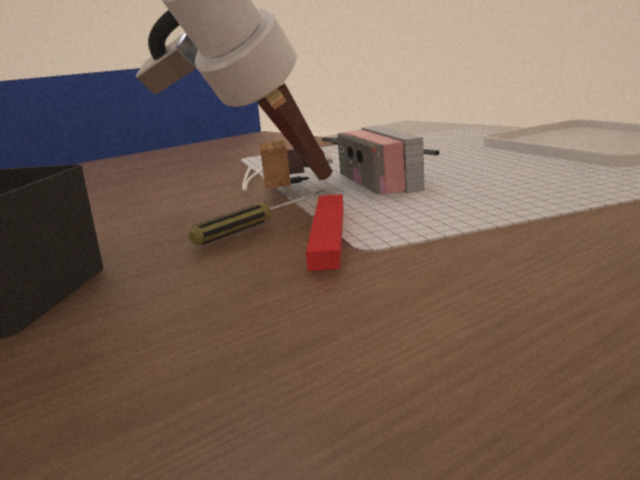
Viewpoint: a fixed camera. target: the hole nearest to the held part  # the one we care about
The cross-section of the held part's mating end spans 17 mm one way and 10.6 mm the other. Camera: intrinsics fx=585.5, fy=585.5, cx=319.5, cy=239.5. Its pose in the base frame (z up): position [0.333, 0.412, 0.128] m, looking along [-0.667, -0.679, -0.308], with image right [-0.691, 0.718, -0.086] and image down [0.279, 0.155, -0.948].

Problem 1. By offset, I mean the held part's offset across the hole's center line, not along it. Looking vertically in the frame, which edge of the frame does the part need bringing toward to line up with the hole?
The top edge
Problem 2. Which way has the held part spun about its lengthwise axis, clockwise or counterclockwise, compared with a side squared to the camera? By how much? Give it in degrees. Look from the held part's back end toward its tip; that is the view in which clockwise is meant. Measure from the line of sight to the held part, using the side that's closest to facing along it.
10 degrees clockwise
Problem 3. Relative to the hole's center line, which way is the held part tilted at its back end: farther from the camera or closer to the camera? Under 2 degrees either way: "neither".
farther
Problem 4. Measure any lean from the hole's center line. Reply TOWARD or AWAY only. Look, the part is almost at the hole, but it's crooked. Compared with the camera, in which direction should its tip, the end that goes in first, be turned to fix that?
AWAY
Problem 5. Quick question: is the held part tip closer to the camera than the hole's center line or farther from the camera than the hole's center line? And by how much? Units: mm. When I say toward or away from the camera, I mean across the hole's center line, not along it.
Hard to tell from this view: somewhere between 11.0 mm closer and 3.0 mm farther. I'd look again from closer, or from another side.
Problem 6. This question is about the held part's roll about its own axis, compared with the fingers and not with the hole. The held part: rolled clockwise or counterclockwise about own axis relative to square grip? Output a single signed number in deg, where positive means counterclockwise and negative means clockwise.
20
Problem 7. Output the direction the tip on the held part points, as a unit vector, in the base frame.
[-0.76, 0.65, 0.01]
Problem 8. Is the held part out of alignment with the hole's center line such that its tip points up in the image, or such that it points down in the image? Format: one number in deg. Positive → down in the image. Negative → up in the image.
1
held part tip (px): (331, 157)
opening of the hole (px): (350, 152)
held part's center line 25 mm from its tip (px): (305, 160)
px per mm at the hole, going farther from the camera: 0.3
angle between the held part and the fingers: 65 degrees
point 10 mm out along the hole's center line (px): (340, 153)
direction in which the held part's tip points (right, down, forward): [0.99, -0.12, 0.06]
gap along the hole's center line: 19.8 mm
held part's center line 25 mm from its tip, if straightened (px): (306, 160)
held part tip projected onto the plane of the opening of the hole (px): (350, 154)
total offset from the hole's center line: 2.1 mm
